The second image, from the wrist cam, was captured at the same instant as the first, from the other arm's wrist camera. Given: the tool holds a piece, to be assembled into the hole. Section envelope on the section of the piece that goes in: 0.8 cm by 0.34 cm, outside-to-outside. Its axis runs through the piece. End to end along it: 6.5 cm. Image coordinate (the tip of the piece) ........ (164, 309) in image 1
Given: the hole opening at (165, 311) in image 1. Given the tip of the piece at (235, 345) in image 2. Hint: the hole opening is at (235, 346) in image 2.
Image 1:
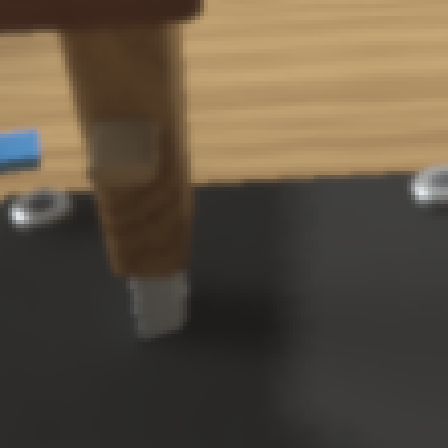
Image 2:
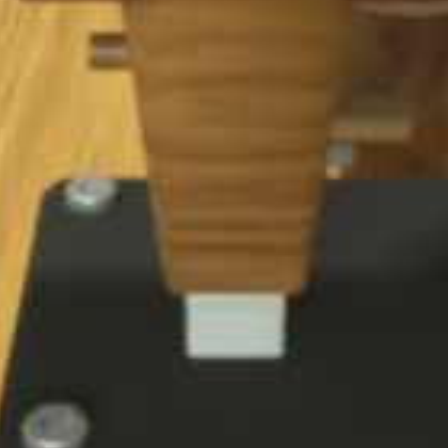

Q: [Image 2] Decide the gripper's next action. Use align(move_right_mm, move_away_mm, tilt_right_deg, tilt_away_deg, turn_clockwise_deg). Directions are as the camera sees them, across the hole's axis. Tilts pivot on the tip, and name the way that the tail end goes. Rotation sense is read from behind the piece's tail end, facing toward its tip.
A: align(0.0, 0.0, 0, 0, 0)
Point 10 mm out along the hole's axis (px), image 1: (150, 209)
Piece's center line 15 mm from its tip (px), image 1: (142, 155)
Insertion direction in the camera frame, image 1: [0.08, 0.73, 0.68]
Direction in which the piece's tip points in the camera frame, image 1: [0.08, 0.73, 0.68]
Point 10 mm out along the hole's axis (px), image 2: (235, 249)
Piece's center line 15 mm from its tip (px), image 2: (236, 195)
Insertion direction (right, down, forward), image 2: [0.00, 0.81, 0.58]
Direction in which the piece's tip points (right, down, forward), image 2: [0.00, 0.81, 0.58]
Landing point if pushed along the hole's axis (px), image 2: (235, 346)
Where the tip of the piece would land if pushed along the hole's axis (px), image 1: (165, 311)
